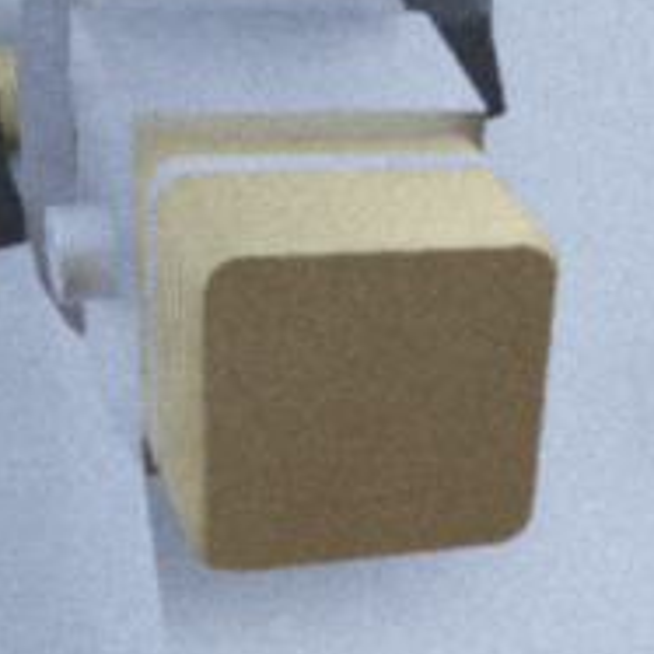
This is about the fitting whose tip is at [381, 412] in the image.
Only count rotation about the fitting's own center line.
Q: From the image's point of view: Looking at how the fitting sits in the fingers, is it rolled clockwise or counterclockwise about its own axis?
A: Clockwise
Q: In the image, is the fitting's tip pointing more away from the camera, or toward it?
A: Toward
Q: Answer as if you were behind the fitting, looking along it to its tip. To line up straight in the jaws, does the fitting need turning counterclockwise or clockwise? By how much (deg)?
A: Clockwise, 14°
